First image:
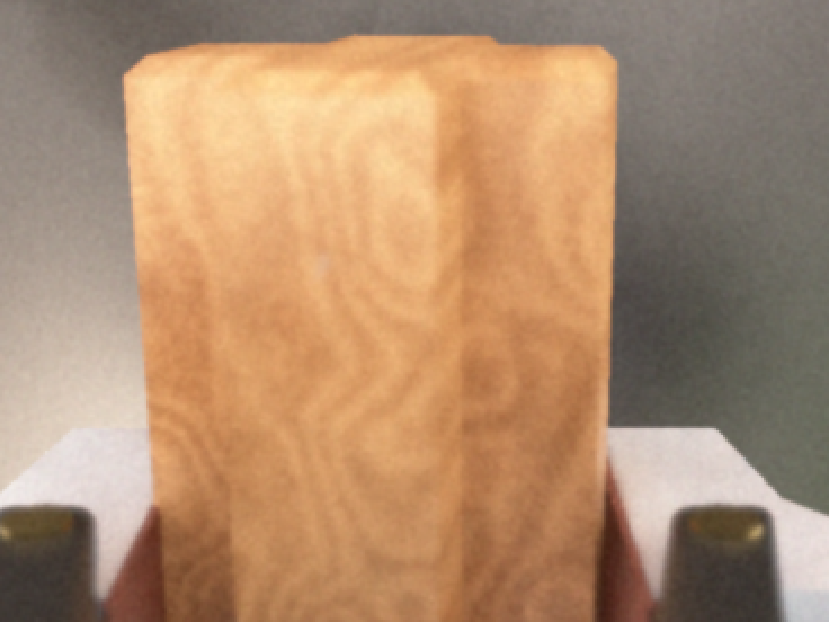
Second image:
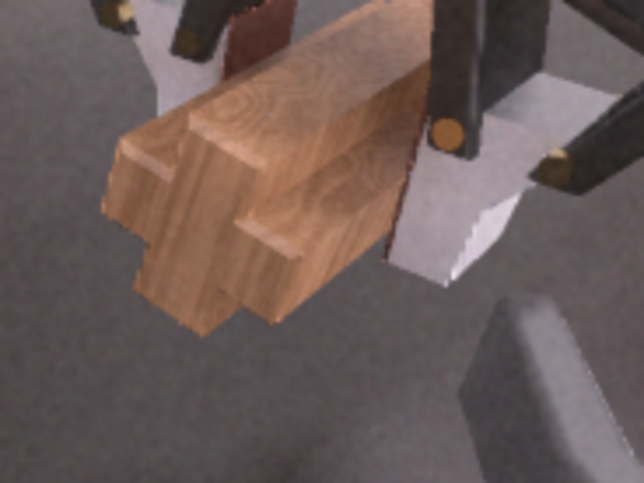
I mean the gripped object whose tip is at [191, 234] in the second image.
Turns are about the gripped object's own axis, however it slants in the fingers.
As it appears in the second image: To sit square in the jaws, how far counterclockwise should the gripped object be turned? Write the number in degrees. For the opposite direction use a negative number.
10
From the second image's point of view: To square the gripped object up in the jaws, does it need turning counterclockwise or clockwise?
counterclockwise
